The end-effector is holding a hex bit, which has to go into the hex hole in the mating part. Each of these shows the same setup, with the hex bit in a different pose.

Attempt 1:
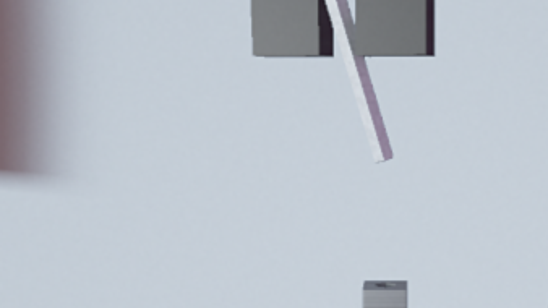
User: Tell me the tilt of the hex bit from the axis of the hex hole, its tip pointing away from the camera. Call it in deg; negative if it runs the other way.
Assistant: +4
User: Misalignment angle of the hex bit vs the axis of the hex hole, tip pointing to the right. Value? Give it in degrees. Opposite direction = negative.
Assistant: +17
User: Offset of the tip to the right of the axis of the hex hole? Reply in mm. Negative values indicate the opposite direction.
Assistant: 0.0
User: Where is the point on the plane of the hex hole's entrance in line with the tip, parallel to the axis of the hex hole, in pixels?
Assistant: (385, 282)

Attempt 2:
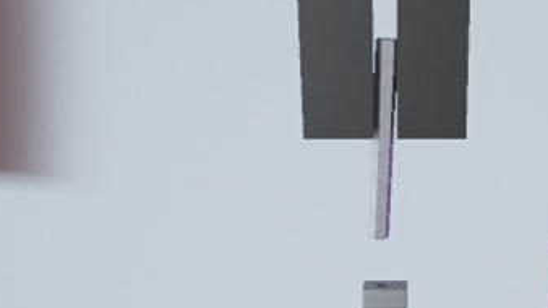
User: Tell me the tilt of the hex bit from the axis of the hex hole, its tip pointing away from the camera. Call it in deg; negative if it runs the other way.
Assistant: +8
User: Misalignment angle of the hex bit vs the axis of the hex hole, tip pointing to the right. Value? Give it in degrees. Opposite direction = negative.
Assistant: -3
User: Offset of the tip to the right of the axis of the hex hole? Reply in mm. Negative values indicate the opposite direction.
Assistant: -1.3
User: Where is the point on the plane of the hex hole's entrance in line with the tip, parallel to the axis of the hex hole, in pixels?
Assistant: (378, 283)

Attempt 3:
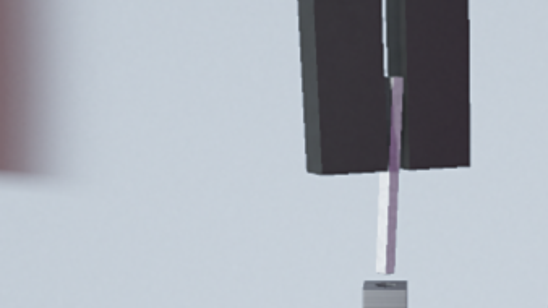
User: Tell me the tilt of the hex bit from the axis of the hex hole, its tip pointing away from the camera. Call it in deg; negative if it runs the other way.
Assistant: 0
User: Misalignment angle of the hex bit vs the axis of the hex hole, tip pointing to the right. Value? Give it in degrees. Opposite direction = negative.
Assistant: -3
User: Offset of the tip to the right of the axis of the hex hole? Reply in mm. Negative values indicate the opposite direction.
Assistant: 0.0
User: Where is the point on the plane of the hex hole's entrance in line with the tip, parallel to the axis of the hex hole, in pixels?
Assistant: (385, 284)

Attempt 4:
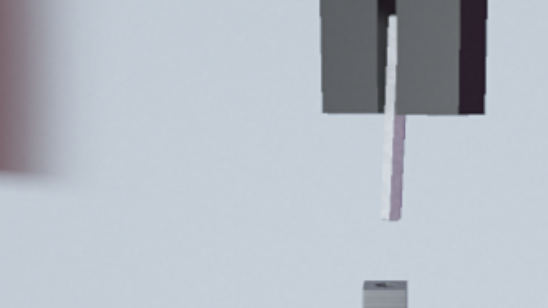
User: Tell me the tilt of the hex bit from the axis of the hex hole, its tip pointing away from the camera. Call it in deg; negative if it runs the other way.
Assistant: +1
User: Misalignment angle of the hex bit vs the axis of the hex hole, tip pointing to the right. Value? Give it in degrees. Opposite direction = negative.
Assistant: -3
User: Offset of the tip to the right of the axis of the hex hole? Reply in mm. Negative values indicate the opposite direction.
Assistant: +1.0
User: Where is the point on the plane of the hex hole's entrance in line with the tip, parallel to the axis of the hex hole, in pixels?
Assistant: (391, 284)

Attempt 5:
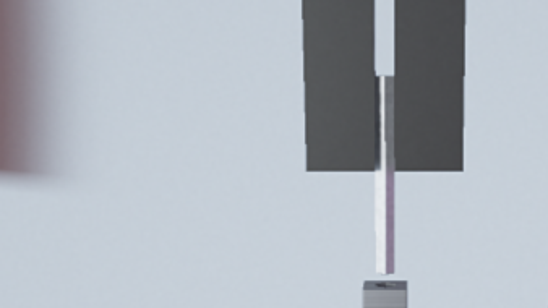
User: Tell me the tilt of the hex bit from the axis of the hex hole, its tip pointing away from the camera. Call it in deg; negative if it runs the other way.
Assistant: 0
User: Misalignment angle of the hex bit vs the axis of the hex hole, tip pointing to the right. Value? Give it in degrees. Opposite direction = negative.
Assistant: 0
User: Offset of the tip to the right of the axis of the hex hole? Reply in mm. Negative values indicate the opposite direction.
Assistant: 0.0
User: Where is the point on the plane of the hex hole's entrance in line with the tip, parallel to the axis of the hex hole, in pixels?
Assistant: (385, 285)

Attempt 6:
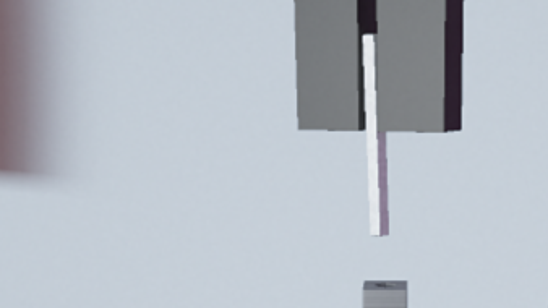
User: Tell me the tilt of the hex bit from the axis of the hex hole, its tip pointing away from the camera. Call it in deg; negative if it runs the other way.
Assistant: +1
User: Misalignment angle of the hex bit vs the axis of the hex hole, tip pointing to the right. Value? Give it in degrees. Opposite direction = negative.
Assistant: +2
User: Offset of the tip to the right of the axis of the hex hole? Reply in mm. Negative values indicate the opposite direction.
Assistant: -1.0
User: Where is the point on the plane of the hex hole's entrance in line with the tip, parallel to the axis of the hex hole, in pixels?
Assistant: (380, 283)

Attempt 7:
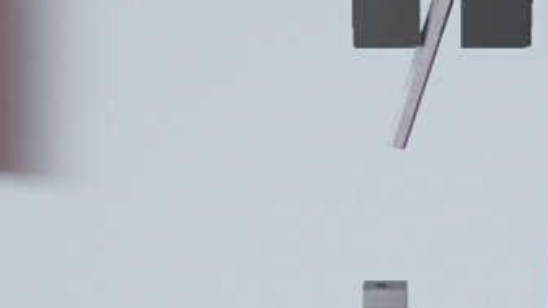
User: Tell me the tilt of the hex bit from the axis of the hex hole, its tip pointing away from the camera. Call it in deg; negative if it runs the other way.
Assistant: +1
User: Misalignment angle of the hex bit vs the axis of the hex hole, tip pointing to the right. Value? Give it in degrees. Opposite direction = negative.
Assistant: -18
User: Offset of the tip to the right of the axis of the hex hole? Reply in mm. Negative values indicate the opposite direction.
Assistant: +1.9
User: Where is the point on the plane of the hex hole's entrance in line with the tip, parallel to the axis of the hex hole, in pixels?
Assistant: (395, 277)

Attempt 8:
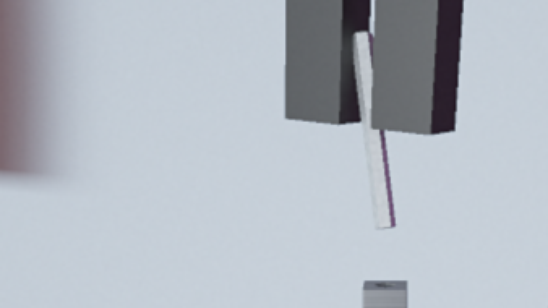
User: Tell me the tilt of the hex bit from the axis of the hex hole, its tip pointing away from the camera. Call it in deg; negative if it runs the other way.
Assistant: -10
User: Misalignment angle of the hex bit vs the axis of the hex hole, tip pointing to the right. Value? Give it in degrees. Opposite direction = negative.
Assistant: +7
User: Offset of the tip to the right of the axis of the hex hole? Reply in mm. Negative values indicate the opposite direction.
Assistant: +0.1
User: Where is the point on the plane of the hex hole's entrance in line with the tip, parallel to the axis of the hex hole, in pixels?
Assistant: (386, 283)
